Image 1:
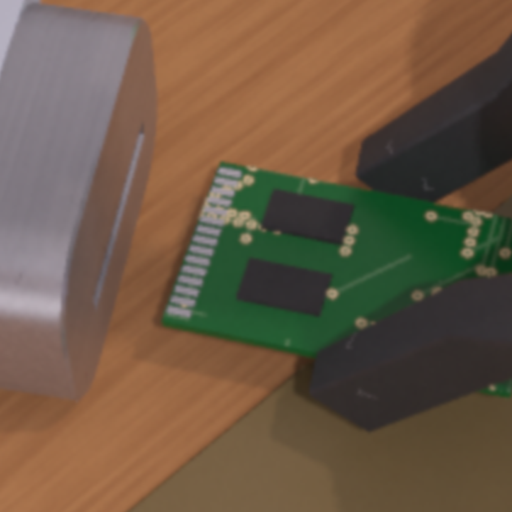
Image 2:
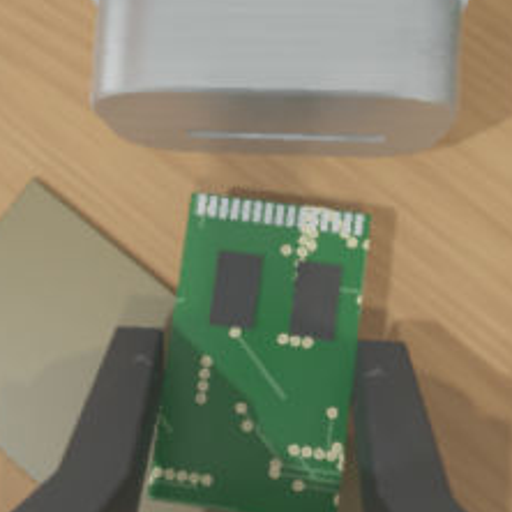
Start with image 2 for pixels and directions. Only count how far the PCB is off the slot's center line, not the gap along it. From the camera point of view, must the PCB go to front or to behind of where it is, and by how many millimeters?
To front, 4.6 mm
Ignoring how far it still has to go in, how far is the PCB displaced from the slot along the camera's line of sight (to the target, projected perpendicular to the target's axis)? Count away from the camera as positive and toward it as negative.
+4.6 mm
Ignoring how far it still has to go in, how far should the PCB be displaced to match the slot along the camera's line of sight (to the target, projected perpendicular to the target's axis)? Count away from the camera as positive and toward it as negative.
-4.6 mm
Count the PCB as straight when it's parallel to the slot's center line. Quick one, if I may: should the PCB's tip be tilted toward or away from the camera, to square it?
Toward
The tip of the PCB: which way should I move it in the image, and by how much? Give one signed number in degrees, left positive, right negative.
4.6°
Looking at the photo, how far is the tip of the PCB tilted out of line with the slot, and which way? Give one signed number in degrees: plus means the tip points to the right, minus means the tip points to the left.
4.6°
